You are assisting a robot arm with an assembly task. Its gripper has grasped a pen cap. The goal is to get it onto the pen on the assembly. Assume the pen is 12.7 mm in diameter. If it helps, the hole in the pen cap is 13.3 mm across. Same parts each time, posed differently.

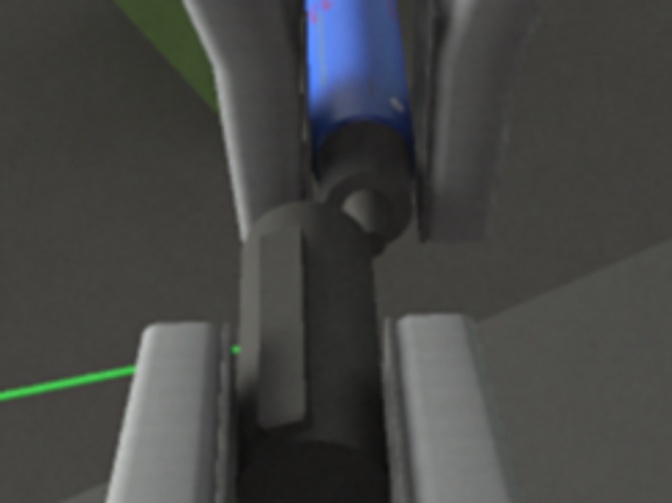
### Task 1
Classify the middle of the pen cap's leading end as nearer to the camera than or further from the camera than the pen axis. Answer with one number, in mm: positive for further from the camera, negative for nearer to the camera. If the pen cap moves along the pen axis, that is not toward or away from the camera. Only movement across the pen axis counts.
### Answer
0.0
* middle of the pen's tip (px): x=370, y=245
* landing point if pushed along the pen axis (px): x=306, y=249

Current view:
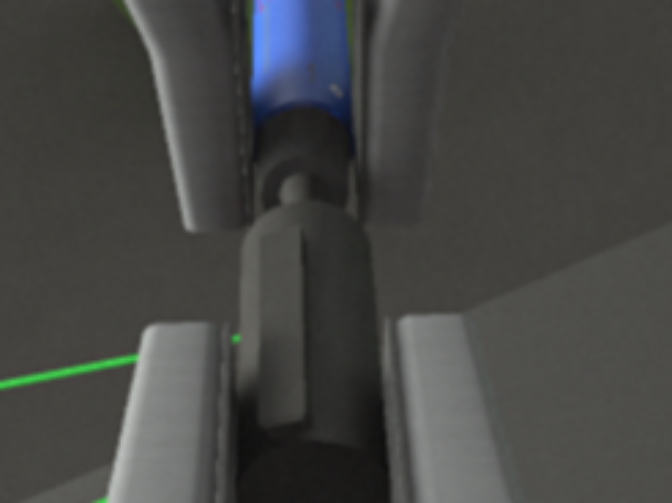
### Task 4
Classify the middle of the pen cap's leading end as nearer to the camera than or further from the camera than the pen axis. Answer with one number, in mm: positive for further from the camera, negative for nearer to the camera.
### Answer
0.0
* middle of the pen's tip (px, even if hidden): x=305, y=227
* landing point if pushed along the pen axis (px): x=305, y=227

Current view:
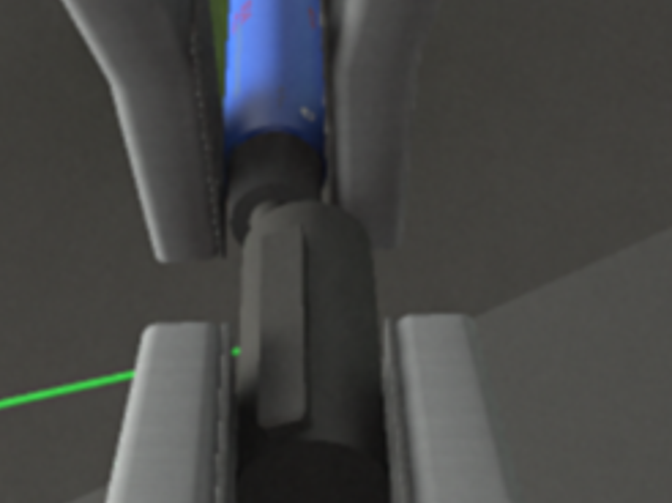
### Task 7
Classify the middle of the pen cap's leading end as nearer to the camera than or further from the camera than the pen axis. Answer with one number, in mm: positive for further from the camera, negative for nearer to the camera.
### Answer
-0.2
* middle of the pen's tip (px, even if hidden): x=275, y=256
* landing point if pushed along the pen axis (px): x=307, y=254
